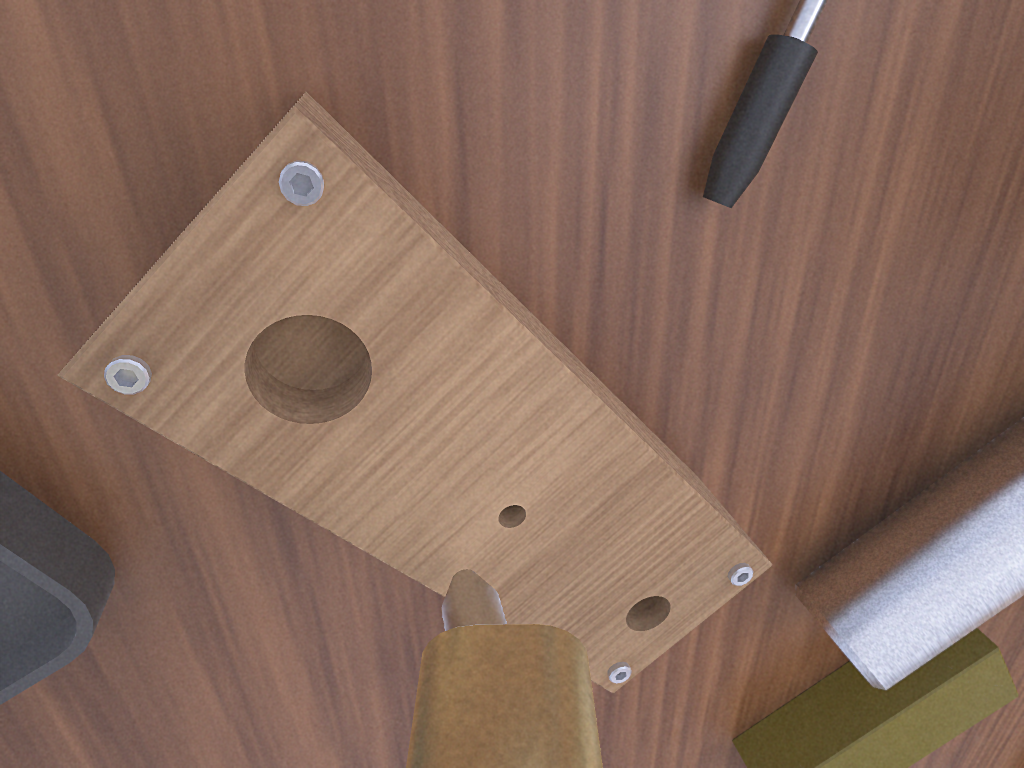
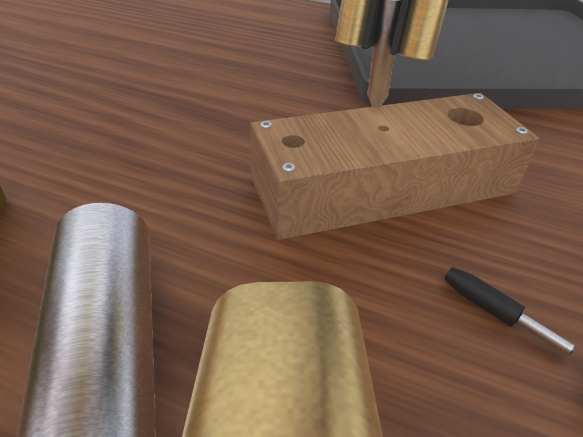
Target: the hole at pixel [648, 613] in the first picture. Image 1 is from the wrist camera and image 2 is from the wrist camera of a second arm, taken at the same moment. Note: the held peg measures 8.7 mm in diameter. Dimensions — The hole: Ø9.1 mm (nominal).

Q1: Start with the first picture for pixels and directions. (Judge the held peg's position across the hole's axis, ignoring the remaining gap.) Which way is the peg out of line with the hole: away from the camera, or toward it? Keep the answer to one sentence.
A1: It is out of line toward the camera.
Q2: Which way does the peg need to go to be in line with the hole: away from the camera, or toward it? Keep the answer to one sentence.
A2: It needs to go away from the camera.
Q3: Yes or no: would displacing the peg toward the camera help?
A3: No
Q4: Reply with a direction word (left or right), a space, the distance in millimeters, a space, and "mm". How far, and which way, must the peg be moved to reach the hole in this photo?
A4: right 26.6 mm
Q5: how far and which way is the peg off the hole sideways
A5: 26.6 mm left
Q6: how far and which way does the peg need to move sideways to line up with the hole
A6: 26.6 mm right
